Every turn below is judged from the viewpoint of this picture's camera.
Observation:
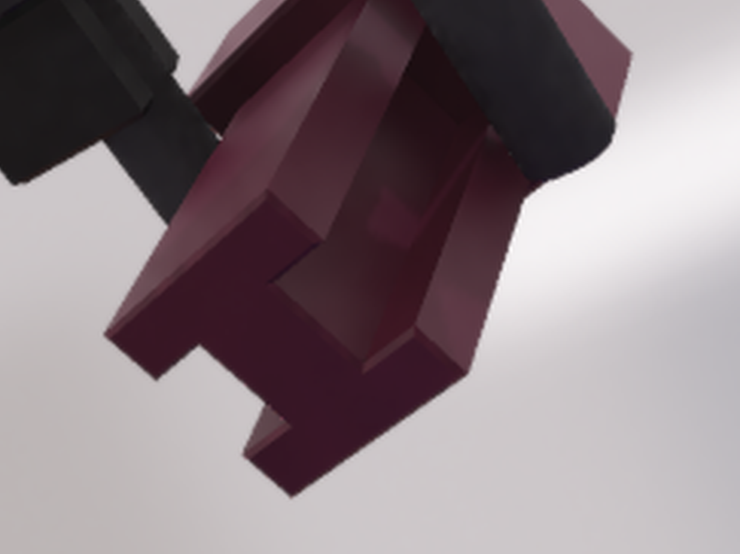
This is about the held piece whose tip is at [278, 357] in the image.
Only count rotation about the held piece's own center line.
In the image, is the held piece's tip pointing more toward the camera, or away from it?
Toward

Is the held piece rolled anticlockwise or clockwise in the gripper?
Anticlockwise

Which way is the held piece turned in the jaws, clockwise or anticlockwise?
Anticlockwise
